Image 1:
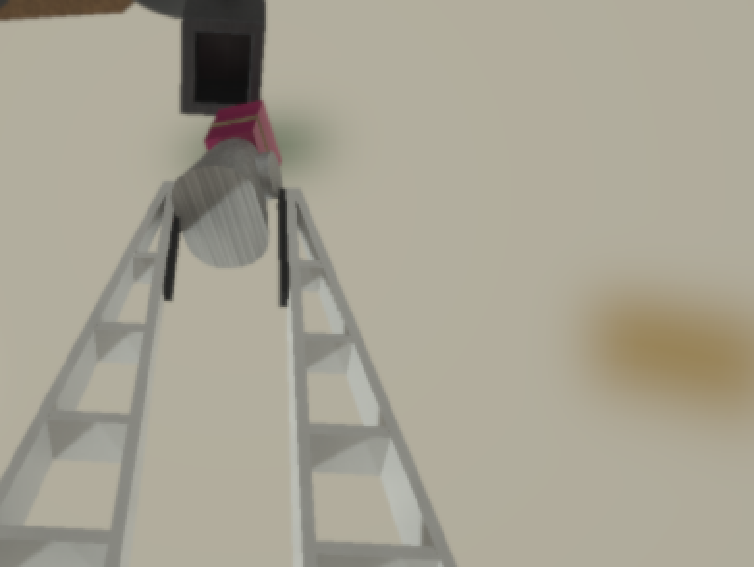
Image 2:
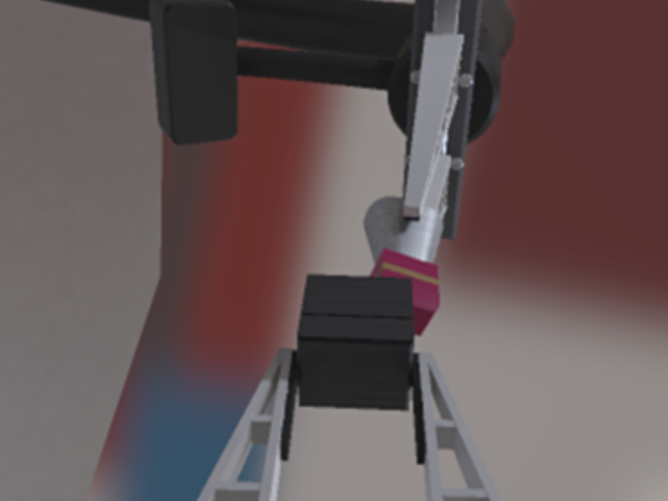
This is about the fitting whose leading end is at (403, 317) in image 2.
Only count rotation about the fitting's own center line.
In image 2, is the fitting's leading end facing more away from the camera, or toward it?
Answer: toward
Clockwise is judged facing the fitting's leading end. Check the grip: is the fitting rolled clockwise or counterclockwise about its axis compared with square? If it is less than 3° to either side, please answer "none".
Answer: clockwise
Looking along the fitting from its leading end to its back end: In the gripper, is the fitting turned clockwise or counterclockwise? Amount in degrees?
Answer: clockwise, 19°
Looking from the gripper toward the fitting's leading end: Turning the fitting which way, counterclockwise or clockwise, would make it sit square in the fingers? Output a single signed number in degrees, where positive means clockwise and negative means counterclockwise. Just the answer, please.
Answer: 19
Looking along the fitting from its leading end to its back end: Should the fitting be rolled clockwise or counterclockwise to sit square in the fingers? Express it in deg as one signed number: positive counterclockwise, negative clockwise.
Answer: 19
